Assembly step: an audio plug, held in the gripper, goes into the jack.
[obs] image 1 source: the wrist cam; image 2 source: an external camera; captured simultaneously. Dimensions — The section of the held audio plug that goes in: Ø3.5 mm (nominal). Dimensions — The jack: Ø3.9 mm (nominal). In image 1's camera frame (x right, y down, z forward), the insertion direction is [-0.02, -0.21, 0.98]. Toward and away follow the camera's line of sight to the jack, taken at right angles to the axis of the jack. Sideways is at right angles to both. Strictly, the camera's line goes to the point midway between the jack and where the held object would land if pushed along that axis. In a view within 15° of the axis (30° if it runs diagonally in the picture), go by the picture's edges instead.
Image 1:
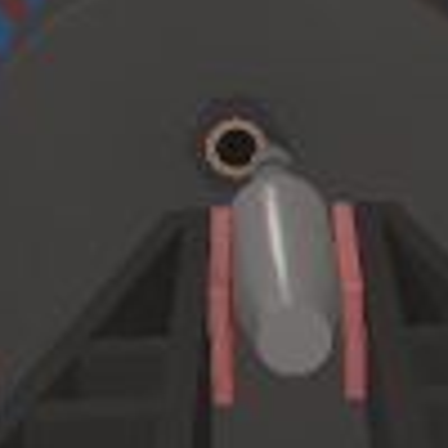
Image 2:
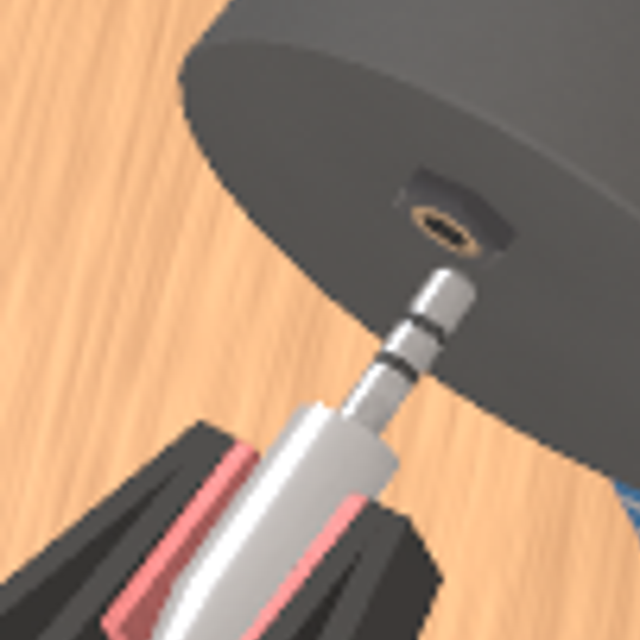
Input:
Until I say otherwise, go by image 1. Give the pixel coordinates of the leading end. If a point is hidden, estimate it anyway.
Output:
[269, 161]
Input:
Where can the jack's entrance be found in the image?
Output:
[236, 148]
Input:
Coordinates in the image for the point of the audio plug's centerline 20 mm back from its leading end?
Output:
[281, 250]
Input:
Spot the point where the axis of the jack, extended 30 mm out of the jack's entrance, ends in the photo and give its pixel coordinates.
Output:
[232, 285]
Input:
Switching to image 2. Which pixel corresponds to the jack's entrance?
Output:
[445, 230]
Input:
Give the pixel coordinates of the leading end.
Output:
[459, 277]
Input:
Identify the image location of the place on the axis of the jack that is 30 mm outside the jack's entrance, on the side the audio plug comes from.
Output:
[188, 570]
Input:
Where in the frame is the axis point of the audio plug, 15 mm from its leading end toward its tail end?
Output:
[340, 449]
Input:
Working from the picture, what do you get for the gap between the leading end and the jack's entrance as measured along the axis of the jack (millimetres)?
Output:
2.6 mm
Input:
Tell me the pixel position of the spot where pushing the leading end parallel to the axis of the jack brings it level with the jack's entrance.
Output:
[480, 248]
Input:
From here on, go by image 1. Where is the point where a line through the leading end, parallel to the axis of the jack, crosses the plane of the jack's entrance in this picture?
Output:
[268, 151]
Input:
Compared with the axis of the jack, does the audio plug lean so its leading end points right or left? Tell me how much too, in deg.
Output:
Left, 2 degrees
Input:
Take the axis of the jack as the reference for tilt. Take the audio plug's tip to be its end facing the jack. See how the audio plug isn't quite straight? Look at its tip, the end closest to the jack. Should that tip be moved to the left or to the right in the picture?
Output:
Right
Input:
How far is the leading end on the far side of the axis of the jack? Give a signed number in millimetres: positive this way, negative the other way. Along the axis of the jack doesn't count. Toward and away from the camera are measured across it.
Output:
+0.3
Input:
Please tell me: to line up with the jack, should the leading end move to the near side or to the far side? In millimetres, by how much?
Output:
Near side, 0.3 mm
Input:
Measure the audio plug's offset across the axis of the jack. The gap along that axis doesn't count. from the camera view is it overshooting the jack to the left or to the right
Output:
to the right
